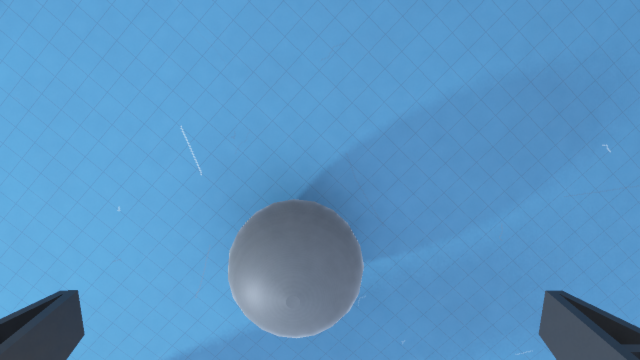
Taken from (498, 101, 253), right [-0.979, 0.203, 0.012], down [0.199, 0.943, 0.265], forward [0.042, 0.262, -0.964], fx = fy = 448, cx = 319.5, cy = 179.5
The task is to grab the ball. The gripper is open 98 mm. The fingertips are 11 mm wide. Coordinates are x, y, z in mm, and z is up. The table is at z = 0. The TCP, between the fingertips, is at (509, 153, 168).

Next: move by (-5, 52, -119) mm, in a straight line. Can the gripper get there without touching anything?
No

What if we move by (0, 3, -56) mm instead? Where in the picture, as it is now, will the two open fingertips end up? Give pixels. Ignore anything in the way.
(169, 228) and (461, 229)

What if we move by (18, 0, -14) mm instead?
(39, 294) and (440, 294)
